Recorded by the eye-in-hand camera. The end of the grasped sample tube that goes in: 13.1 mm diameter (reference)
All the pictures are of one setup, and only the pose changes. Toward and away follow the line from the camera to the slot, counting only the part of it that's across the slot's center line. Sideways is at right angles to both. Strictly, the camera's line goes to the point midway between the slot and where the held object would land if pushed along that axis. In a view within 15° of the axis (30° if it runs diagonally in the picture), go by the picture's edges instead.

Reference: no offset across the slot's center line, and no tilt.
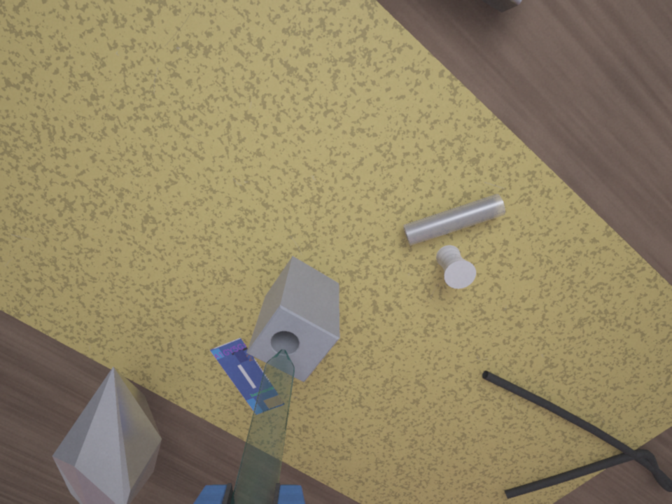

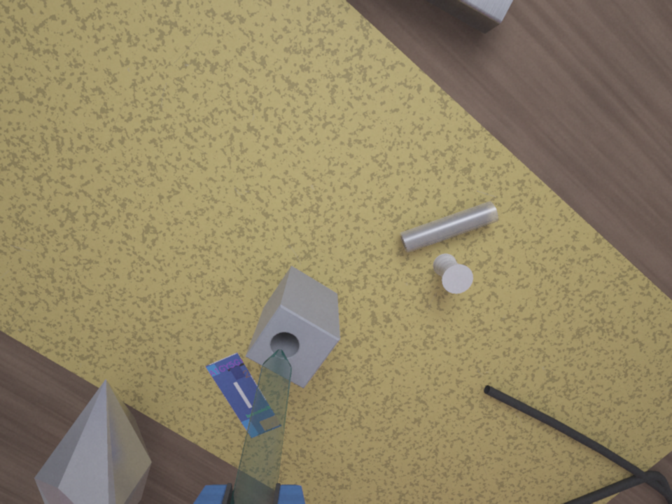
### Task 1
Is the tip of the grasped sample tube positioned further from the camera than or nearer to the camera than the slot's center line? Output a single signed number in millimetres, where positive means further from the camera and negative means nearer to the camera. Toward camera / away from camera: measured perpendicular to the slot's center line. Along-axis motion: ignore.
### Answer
+1.3

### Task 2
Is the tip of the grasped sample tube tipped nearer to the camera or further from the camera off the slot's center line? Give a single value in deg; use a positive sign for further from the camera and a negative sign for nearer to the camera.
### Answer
-7

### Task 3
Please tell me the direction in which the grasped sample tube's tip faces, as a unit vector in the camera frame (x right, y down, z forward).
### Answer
[-0.02, -0.40, 0.92]

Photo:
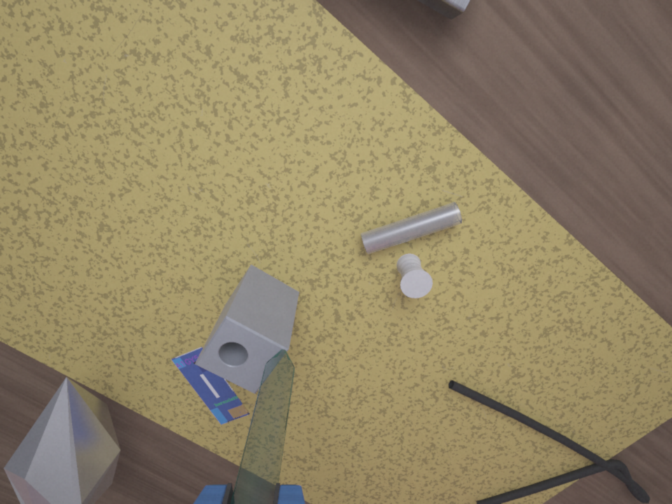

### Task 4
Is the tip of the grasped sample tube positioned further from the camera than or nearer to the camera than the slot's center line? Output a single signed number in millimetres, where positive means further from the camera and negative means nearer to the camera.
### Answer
-10.0

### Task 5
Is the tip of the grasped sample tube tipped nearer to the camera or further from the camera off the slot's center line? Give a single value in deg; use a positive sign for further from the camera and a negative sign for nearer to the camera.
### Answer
0

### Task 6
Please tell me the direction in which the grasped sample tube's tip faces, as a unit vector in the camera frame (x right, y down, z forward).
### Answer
[0.00, -0.40, 0.92]

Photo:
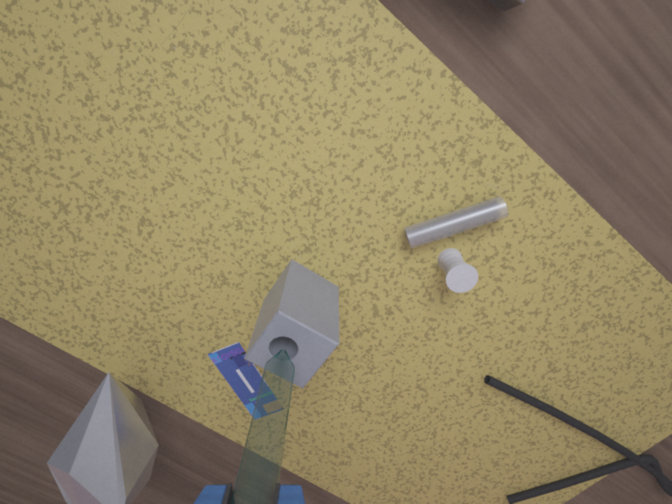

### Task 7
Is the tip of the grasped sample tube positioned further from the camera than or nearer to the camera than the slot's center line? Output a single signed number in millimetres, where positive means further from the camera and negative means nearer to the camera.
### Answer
-0.1

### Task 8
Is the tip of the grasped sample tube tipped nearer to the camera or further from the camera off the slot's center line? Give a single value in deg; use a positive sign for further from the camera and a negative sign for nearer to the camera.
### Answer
0

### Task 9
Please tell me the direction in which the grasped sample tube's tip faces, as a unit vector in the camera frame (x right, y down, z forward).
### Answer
[0.00, -0.40, 0.92]

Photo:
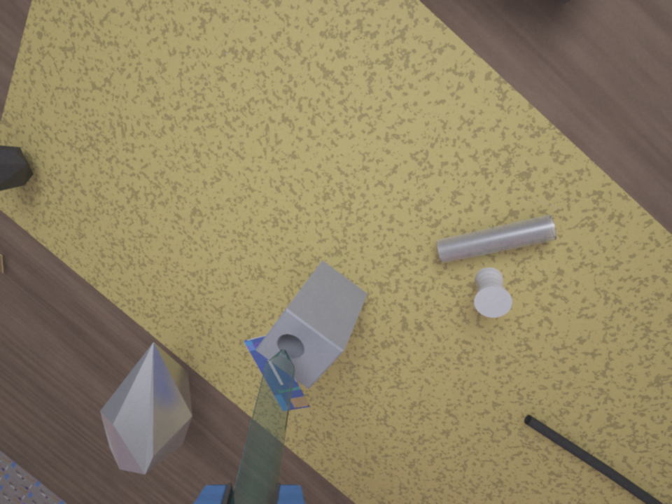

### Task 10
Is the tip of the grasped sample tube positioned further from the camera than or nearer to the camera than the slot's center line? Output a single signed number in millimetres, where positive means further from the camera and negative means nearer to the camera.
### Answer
-0.4

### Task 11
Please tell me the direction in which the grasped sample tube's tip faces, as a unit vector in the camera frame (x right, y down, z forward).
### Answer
[0.00, -0.40, 0.92]

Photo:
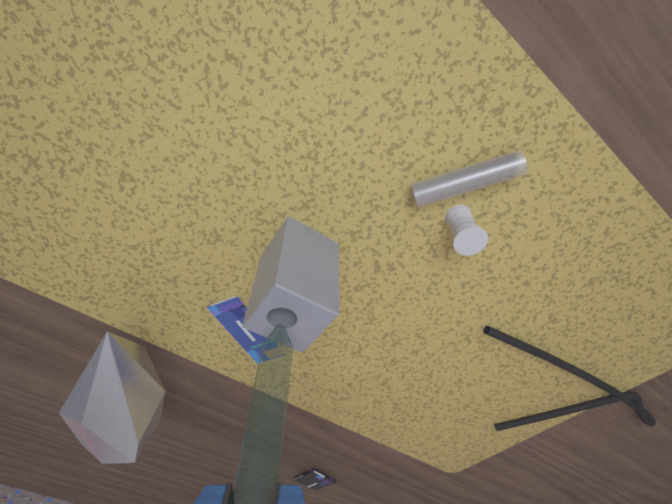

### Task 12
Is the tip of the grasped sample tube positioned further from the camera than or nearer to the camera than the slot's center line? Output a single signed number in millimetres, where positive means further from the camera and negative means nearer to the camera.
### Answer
-0.1

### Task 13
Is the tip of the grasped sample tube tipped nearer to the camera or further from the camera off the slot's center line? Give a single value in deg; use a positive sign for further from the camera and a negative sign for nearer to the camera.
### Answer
0

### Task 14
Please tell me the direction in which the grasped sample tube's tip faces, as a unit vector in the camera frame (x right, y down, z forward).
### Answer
[0.00, -0.59, 0.81]

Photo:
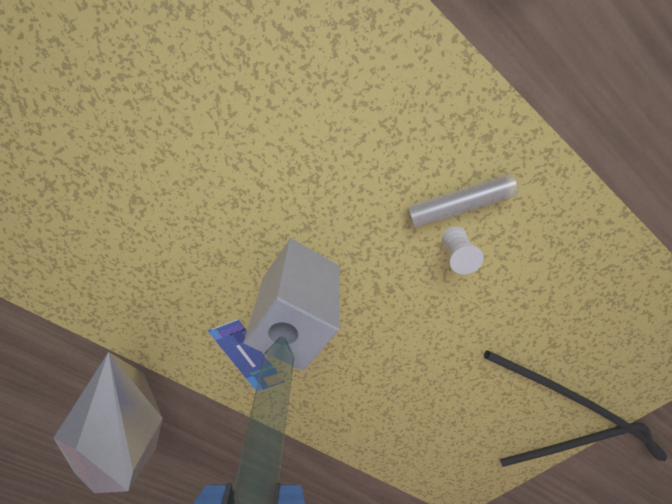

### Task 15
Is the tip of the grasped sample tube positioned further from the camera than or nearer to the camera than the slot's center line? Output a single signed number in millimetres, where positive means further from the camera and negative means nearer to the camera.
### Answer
+0.1

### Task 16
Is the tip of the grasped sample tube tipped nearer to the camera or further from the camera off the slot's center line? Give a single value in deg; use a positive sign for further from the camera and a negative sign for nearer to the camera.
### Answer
0

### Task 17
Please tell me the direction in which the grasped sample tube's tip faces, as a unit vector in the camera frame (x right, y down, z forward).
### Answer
[0.00, -0.50, 0.87]

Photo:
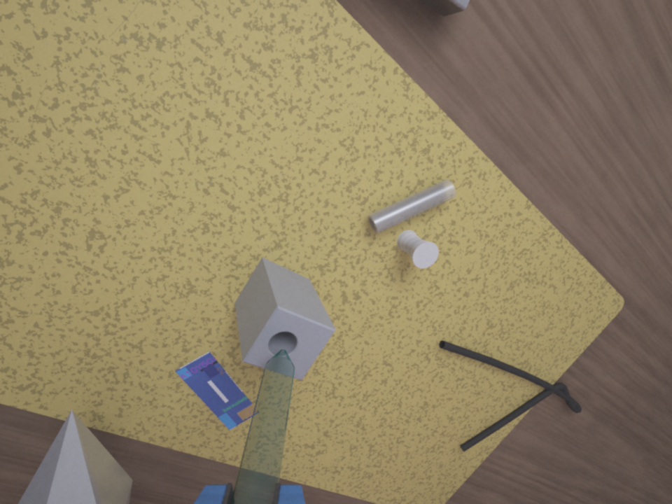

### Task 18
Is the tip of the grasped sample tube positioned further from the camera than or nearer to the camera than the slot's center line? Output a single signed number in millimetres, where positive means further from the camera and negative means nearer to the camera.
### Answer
+1.5

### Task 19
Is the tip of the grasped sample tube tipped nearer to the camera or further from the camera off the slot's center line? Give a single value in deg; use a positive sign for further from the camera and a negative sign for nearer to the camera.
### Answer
+3

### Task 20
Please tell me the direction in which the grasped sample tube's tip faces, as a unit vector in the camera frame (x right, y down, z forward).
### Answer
[0.00, -0.40, 0.92]
